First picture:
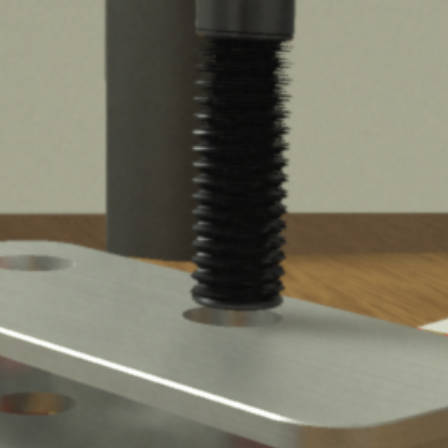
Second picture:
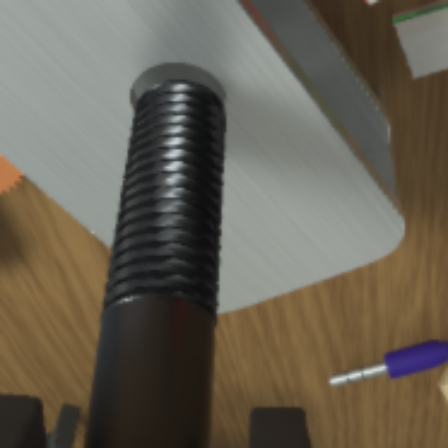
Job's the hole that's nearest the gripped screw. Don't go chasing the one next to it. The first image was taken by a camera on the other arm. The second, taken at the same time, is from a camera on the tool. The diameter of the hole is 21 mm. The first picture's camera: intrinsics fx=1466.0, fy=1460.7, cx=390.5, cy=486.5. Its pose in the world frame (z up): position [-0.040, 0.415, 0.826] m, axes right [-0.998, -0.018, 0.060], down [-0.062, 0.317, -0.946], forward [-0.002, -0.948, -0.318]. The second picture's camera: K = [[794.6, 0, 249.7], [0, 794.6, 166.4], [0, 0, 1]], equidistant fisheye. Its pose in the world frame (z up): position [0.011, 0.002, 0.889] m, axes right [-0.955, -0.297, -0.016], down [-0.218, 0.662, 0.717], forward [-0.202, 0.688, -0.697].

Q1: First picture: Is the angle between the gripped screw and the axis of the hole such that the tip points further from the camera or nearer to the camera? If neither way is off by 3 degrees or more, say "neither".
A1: neither
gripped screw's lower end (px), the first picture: (237, 301)
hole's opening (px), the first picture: (232, 316)
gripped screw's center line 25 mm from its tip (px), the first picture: (241, 180)
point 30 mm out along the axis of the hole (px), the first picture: (236, 171)
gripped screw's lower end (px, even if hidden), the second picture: (181, 112)
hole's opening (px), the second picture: (178, 100)
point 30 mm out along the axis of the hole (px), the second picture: (165, 205)
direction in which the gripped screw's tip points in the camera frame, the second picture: [0.01, -0.71, 0.70]
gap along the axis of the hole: 3.2 mm
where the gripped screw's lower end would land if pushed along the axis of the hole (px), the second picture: (182, 102)
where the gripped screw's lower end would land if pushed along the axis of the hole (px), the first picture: (237, 316)
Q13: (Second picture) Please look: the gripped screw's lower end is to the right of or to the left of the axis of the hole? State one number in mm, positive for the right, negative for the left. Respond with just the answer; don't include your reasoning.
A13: 0.9
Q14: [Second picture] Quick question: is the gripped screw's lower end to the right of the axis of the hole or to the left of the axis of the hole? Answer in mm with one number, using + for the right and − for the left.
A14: 0.9
